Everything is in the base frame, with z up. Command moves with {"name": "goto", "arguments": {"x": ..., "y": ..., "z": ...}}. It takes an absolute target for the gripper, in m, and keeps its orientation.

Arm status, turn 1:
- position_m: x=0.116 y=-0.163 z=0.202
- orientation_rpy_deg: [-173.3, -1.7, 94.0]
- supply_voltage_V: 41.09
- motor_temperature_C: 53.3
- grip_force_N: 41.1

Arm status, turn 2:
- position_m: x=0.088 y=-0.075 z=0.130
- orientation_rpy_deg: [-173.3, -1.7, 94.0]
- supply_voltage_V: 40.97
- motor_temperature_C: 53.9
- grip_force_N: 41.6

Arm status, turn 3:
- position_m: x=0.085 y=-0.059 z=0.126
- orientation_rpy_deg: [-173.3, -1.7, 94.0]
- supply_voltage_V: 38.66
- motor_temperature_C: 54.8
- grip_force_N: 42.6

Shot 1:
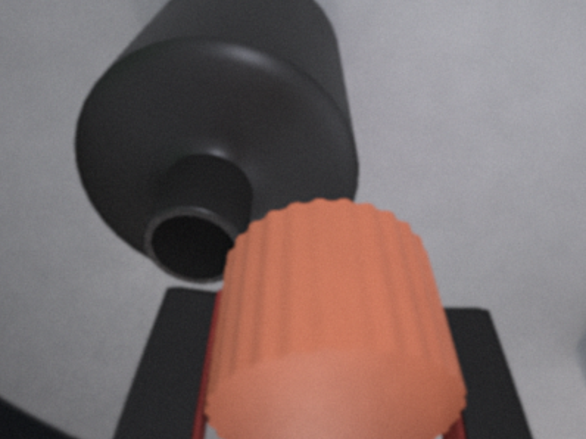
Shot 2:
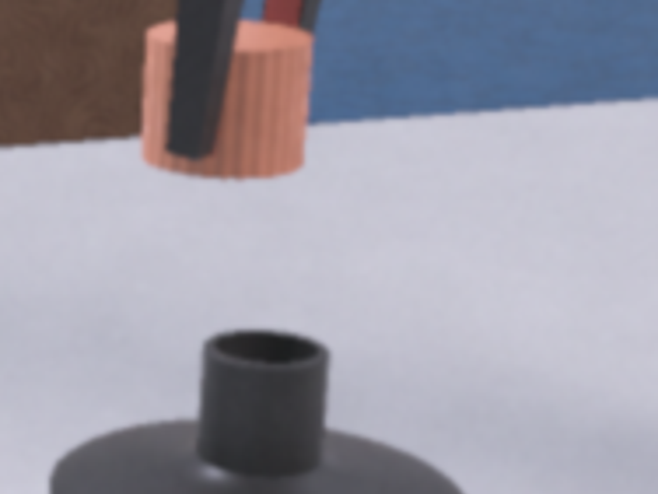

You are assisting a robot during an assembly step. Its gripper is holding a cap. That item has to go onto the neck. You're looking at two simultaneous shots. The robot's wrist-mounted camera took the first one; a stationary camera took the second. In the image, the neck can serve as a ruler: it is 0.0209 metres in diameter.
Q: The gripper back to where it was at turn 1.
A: {"name": "goto", "arguments": {"x": 0.116, "y": -0.163, "z": 0.202}}
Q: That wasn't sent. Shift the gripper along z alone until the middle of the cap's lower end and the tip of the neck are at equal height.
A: {"name": "goto", "arguments": {"x": 0.085, "y": -0.059, "z": 0.102}}
